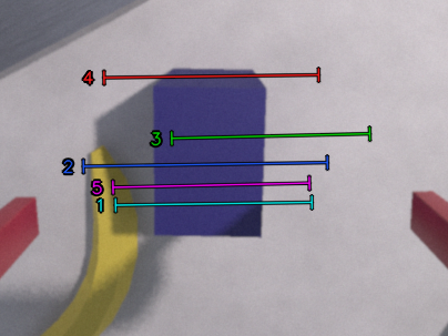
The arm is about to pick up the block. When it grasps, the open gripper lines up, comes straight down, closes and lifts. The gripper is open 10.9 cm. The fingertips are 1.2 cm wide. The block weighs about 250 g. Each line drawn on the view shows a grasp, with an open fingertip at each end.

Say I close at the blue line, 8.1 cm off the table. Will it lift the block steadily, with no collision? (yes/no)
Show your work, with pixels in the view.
Open fingertips: (83, 166) and (327, 162)
Way in: clear.
Between the pads: nothing. They close 0.4 cm short of it.
Answer: no
